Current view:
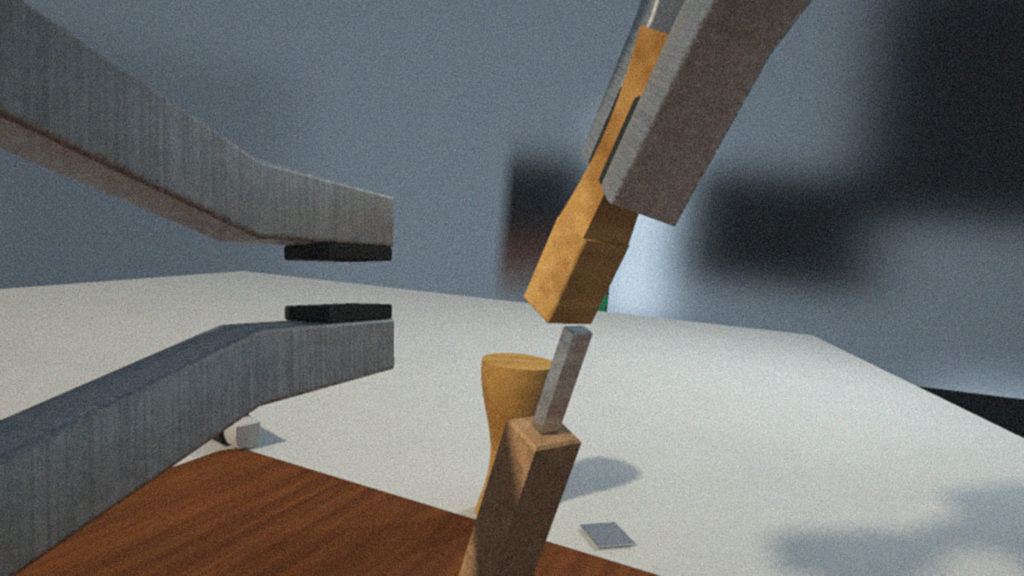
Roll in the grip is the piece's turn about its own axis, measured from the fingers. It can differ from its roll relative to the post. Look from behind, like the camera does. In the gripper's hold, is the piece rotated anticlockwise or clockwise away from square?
It's rotated anticlockwise by 29.0 degrees.

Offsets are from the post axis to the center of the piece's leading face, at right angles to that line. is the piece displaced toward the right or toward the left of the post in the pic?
toward the left

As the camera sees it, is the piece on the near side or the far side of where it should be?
the near side

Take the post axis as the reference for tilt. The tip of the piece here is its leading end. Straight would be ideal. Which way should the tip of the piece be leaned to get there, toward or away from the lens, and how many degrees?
Toward the lens, 4.5°

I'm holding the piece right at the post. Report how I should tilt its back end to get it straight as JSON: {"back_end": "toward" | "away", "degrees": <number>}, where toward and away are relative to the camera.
{"back_end": "away", "degrees": 4.5}

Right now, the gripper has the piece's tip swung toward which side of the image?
Left

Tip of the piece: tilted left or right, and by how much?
Left by 6.3°
